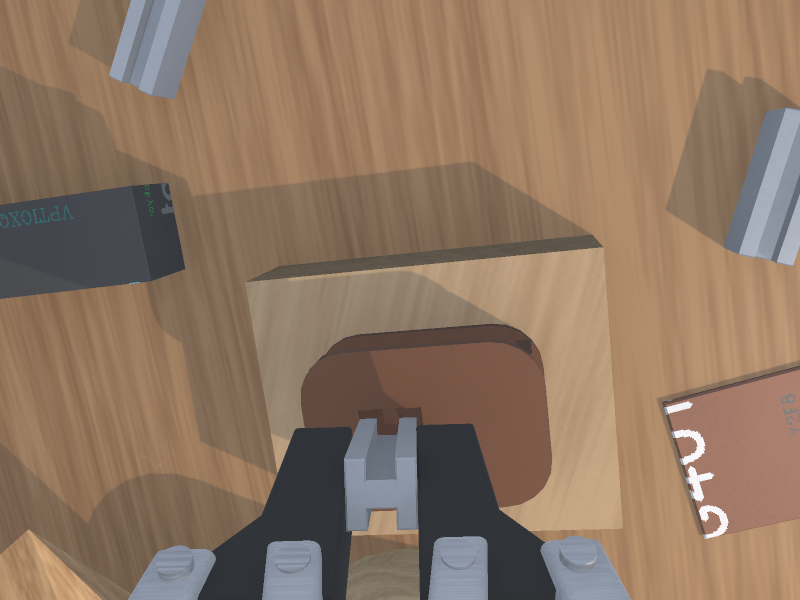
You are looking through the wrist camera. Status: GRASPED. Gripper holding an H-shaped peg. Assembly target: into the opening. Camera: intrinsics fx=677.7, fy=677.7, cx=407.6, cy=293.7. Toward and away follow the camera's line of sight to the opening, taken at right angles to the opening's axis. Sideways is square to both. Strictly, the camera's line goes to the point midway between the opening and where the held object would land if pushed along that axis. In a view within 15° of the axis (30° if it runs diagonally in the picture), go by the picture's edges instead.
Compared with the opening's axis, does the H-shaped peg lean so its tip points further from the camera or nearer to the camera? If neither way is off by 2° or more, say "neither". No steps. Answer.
Further

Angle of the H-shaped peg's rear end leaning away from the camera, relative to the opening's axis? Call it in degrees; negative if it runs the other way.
-13

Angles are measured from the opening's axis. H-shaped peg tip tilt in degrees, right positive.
-4

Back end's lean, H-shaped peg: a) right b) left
a

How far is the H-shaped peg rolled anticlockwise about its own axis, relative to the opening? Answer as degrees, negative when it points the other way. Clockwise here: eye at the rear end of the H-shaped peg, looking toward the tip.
-4
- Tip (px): (389, 445)
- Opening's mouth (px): (392, 439)
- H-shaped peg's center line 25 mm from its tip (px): (382, 485)
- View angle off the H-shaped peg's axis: 14°
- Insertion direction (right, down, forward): [0.16, -0.20, 0.97]
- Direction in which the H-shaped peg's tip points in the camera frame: [0.01, -0.02, 1.00]
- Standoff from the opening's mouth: 3 mm
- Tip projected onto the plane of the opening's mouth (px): (391, 439)
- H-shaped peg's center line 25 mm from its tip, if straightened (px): (359, 512)
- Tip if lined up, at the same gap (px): (389, 445)
